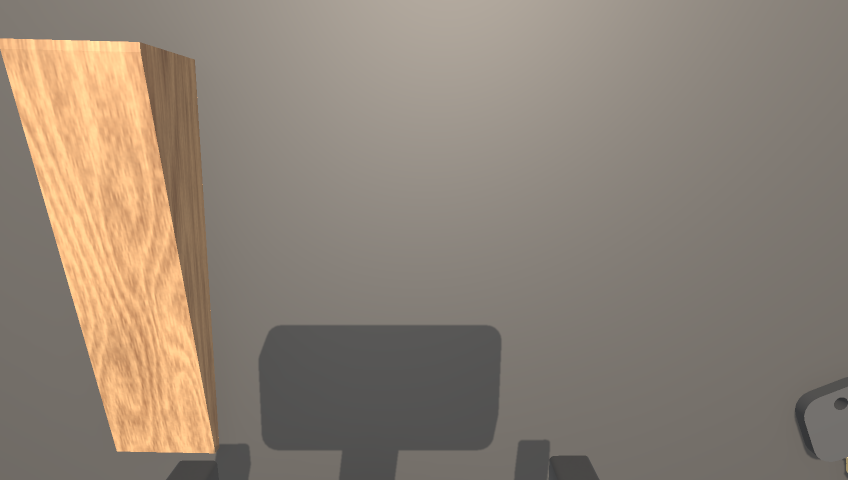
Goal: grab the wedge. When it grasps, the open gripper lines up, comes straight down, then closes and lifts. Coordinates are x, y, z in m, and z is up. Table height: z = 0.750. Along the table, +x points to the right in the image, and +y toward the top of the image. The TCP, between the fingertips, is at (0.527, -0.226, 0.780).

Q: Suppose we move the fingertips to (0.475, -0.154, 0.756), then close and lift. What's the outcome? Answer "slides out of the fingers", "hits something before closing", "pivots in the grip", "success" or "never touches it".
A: success
